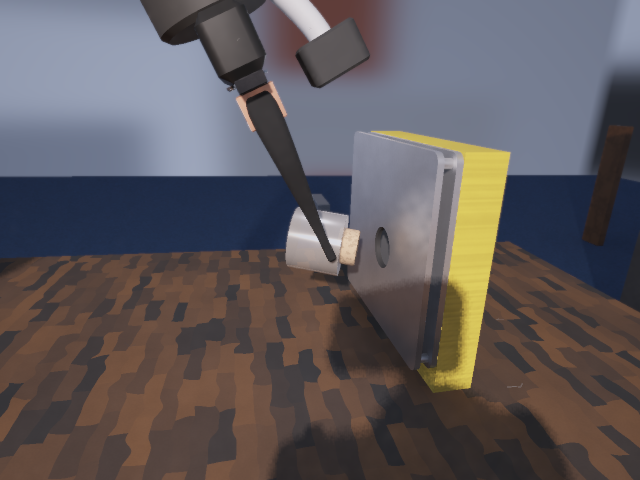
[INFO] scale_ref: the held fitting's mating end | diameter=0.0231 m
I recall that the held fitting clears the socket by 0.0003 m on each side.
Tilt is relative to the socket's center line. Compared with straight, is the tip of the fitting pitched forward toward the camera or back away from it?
The tip is pitched forward toward the camera.
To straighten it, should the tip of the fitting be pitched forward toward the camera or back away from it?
The tip should be pitched back away from the camera.
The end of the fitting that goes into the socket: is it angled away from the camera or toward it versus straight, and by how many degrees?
Toward the camera, 19°
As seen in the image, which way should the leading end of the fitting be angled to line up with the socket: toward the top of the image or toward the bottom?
top
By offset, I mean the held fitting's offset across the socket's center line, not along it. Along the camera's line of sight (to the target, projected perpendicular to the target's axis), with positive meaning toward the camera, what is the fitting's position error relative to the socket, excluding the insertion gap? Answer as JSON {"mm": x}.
{"mm": -11.9}
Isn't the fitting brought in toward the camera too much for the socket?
No
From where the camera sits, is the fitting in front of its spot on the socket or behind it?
behind
